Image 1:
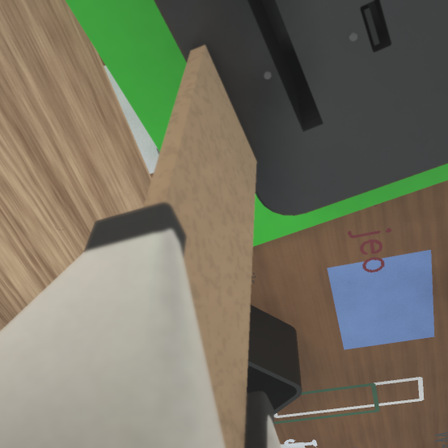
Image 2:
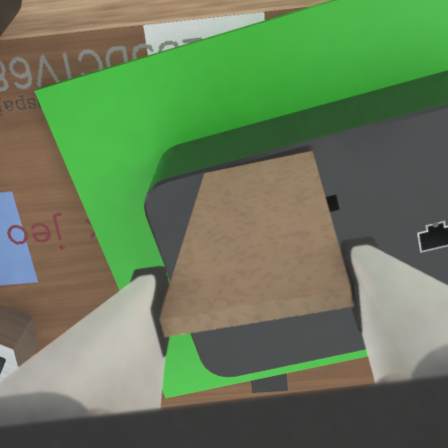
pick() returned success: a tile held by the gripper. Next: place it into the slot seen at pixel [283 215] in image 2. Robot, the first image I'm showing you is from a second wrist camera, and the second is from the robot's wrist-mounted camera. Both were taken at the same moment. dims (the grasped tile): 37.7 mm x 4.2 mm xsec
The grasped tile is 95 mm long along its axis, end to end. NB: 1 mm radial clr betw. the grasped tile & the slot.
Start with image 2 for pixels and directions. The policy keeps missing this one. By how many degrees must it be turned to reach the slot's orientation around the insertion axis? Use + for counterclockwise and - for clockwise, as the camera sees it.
3°
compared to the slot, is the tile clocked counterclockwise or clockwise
clockwise
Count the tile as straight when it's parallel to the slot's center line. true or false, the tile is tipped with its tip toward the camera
false
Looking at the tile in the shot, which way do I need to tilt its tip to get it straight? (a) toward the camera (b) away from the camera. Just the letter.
a
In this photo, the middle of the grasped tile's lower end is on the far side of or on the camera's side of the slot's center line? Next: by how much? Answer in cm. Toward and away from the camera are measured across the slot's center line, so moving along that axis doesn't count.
Camera's side, 1.94 cm
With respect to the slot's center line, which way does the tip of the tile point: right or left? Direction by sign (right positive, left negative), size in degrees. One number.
2
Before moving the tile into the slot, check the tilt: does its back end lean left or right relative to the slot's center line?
Left
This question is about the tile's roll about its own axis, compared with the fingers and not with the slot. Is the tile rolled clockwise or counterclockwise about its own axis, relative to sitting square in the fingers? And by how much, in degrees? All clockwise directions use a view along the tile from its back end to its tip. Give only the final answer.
Counterclockwise, 3°
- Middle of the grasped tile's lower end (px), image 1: [226, 109]
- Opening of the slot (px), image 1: [288, 66]
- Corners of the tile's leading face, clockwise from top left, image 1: [190, 50], [205, 44], [256, 160], [243, 164]
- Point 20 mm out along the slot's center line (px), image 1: [293, 97]
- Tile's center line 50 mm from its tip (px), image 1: [209, 223]
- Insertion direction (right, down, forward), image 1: [0.04, -0.64, 0.77]
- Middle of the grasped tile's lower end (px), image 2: [258, 167]
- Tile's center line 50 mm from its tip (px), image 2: [257, 223]
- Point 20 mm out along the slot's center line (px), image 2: [287, 240]
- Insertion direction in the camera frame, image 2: [0.03, -0.44, 0.90]
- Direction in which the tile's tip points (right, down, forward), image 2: [0.06, -0.40, 0.91]
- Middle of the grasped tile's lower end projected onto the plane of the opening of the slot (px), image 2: [258, 167]
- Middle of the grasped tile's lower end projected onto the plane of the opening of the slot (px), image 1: [226, 108]
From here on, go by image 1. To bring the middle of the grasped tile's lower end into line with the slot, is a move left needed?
No
